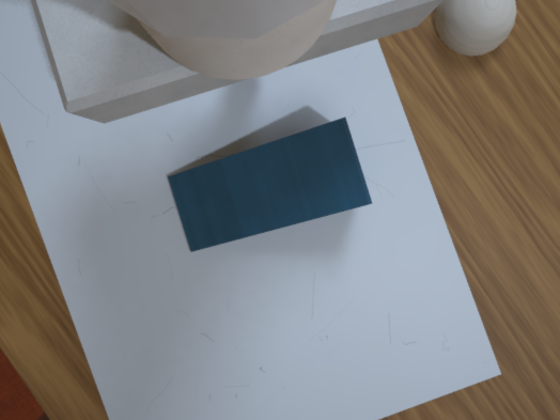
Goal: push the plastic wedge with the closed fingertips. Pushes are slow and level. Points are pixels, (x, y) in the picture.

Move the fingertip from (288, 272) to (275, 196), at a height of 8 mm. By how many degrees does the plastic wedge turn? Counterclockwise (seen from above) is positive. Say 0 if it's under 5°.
-12
